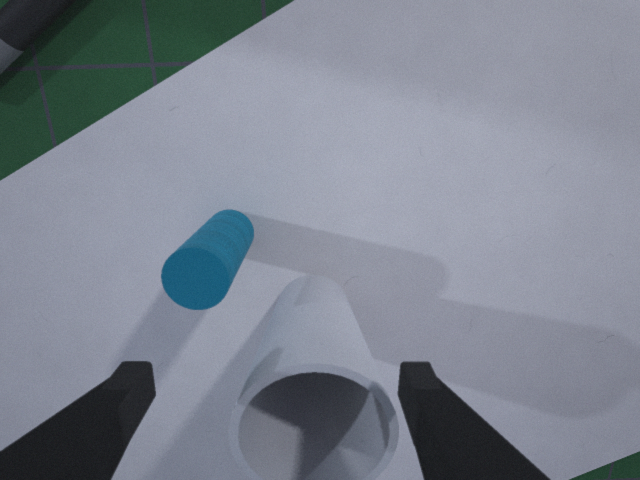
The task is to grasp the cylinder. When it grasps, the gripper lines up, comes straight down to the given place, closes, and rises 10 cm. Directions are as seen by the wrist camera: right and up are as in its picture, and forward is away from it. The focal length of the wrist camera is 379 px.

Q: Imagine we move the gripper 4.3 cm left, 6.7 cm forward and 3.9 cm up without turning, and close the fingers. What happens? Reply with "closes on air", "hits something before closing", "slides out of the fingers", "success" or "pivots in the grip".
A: success

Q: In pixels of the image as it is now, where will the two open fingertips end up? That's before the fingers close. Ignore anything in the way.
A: (127, 249) and (285, 251)

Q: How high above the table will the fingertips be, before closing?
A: 3.3 cm

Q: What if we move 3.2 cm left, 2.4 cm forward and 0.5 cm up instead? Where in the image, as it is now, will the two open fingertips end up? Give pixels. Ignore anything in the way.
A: (99, 342) and (304, 343)

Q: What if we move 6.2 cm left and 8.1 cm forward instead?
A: (105, 323) and (252, 323)
